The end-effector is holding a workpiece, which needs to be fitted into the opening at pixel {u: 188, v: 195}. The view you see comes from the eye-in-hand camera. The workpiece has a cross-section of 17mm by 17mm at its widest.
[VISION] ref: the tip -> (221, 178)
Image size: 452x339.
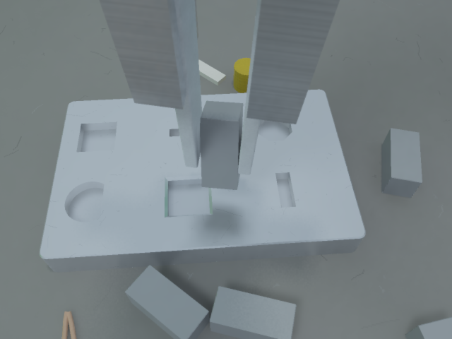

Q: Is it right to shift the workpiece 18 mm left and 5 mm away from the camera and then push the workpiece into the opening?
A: Not yet. Tilt the workpiece's upper end 20° towards the camera, pivoting on its tip. Turn it 12° counterclockwise, as seen from its upper end. Then make that move, and push it straight in.
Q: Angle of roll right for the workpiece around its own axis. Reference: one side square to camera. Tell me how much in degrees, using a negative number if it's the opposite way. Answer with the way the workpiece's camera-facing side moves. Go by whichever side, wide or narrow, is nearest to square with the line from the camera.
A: -8
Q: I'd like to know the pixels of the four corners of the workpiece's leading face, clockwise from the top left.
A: (207, 167), (241, 170), (237, 190), (201, 187)
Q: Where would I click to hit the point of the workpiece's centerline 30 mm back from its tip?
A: (222, 125)
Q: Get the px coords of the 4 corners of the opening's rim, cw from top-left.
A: (167, 179), (207, 177), (209, 212), (167, 214)
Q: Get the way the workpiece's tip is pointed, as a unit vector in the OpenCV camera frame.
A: [-0.01, 0.81, 0.59]
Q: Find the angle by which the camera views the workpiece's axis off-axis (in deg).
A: 53°
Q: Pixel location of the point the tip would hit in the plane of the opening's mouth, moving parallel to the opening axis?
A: (222, 201)
